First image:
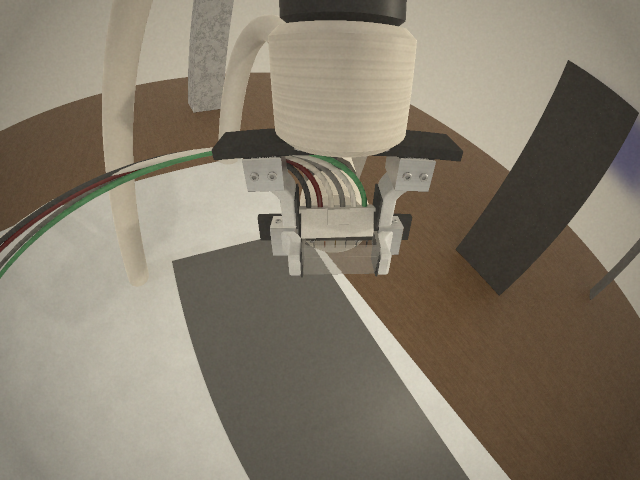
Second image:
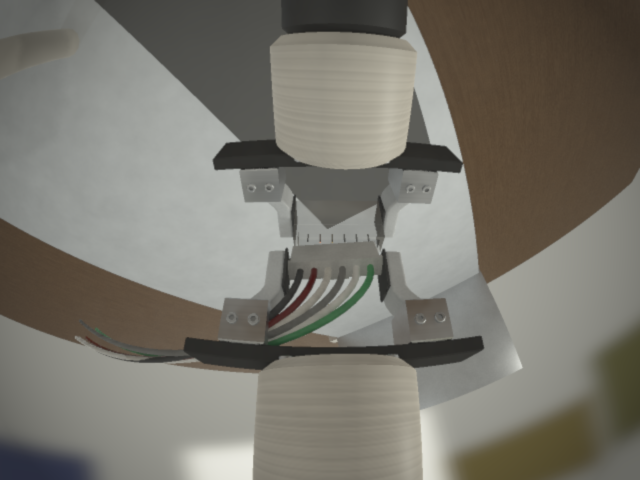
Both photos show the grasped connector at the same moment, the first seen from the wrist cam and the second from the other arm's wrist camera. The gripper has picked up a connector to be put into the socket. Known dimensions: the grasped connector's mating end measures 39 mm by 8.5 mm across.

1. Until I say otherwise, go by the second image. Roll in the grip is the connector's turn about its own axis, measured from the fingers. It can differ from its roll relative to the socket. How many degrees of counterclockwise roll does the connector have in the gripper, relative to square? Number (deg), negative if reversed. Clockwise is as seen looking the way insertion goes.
4

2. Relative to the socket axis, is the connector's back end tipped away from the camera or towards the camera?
towards

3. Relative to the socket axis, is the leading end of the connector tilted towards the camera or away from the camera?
away

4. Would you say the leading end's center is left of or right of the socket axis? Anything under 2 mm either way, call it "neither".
left

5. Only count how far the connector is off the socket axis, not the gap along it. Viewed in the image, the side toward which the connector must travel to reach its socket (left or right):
Right

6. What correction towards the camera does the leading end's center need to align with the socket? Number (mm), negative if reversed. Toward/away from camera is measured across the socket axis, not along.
0

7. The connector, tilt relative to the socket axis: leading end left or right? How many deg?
left, 2 degrees

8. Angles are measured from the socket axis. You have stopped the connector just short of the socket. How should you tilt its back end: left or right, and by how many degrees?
Left, 2°

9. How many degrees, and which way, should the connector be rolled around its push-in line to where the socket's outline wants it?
4° clockwise.

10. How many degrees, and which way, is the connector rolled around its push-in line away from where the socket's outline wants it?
4° counterclockwise.
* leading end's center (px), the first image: (336,235)
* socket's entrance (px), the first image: (340,239)
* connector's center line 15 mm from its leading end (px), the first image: (337,208)
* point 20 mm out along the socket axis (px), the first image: (343,211)
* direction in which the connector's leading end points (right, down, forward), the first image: [0.01, 0.95, 0.32]
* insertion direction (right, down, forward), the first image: [0.00, 0.70, 0.71]
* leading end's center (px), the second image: (333,251)
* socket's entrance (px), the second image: (338,244)
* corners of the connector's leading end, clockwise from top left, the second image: (292,245), (374,240), (374,256), (294,261)
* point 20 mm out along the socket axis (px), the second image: (340,281)
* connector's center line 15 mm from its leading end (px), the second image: (335,268)
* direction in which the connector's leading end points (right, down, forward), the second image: [0.01, -0.45, 0.89]
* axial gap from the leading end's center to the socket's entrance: 3 mm
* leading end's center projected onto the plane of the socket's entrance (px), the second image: (333,245)
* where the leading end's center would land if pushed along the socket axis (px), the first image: (336,239)

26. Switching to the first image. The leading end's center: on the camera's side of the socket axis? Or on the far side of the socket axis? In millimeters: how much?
camera's side, 1 mm
